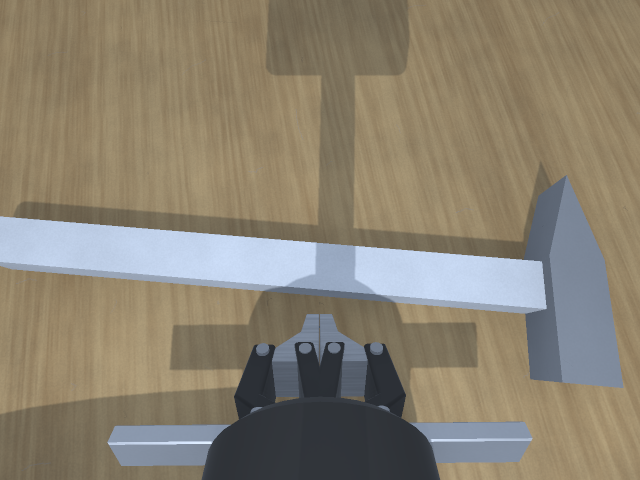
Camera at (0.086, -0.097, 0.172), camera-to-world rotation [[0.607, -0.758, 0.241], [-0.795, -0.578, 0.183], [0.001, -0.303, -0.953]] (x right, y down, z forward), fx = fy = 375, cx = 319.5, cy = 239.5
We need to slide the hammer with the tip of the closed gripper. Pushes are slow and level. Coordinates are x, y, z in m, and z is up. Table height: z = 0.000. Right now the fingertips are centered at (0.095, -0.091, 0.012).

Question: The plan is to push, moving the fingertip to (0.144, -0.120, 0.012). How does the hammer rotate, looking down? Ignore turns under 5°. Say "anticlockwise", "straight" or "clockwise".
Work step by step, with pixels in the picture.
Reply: The push goes from (319, 331) to (441, 282).
In the picture, it goes mostly right.
The center of mass is at (515, 291).
The push's line passes above the center of mass.
Pushing right, above the center of mass, turns it clockwise.
Answer: clockwise
